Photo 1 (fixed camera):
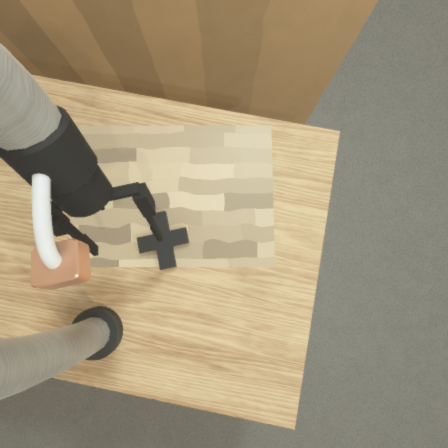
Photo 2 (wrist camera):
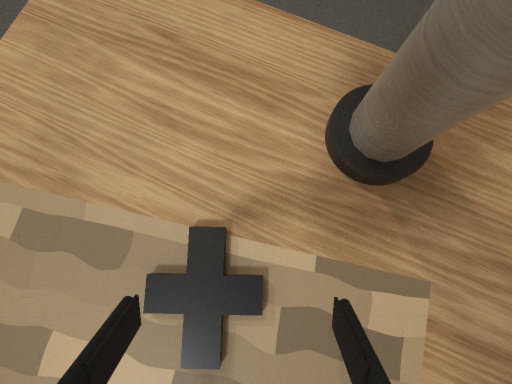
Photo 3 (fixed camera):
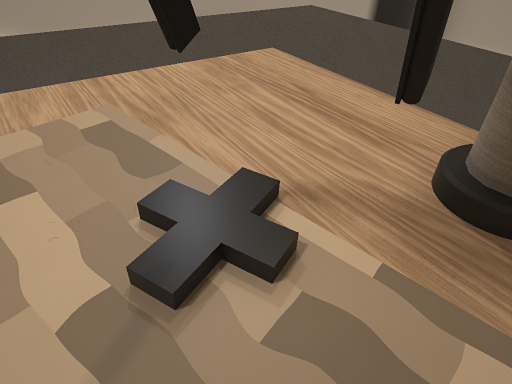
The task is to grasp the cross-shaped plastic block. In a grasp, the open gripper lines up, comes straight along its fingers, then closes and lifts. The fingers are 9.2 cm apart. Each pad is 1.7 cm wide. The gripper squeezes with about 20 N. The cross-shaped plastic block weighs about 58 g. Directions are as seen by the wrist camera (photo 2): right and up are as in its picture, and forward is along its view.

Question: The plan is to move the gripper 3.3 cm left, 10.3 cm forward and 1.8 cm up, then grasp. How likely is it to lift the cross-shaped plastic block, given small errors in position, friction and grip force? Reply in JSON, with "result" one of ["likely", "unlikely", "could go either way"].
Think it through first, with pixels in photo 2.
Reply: Open fingertips: (150, 237) and (260, 239)
Their height above the table: 0.8 cm
Way in: clear.
The fingers overlap it by 0.9 cm from their tips.
Width at the pads: 2.9 cm
Once gripped, the pads press on it head-on.
Weight: about 58 g
Center of mass: (205, 293)
The pads can hold that.
Answer: {"result": "likely"}

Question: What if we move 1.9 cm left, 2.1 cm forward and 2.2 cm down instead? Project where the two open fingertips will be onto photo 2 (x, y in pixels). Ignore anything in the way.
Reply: (120, 333) and (287, 336)

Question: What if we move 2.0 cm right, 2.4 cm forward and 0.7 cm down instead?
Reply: (193, 303) and (357, 305)
